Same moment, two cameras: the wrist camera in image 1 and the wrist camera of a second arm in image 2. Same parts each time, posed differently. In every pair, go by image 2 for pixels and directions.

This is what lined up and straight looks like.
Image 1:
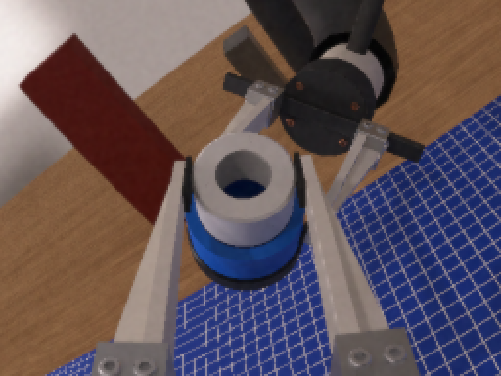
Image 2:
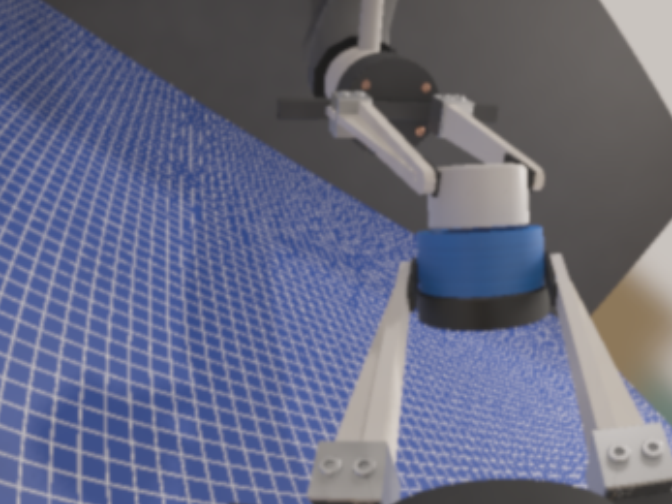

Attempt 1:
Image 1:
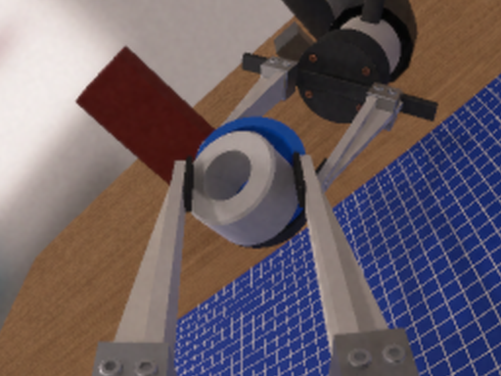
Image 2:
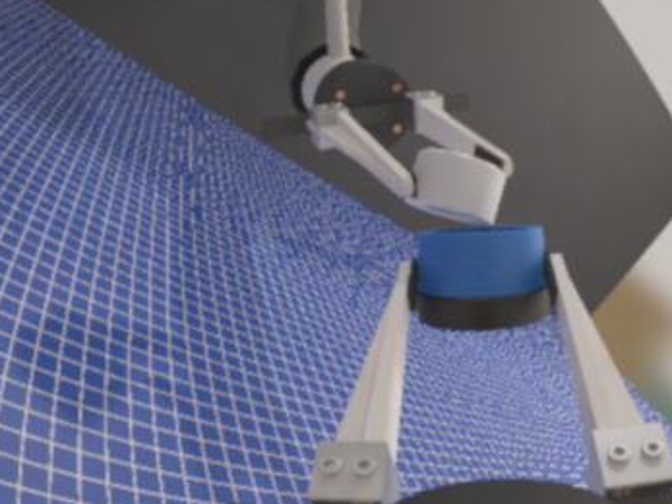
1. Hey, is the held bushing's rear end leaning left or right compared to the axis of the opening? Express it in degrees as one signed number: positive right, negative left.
18
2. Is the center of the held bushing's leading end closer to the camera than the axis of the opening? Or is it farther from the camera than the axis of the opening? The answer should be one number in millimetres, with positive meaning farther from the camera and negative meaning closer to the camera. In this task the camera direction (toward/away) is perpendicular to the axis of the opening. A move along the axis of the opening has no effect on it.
17.8
